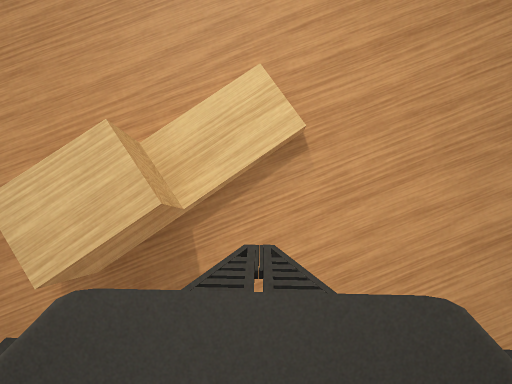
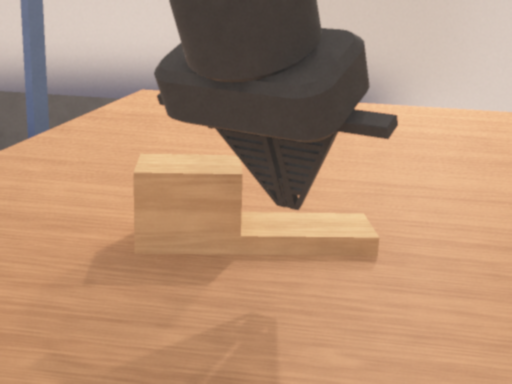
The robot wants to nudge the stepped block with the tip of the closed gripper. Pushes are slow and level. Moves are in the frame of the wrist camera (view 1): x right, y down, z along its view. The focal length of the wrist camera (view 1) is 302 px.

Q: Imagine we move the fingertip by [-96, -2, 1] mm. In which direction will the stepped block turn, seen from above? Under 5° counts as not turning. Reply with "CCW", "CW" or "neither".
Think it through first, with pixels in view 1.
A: The push goes from [259, 248] to [28, 244].
In view 1, it goes mostly left.
The center of mass is at [134, 187]. Projected to the push's height, it's at [112, 180].
The push's line passes below the center of mass.
Pushing left, below the center of mass, turns it clockwise.
Answer: CW
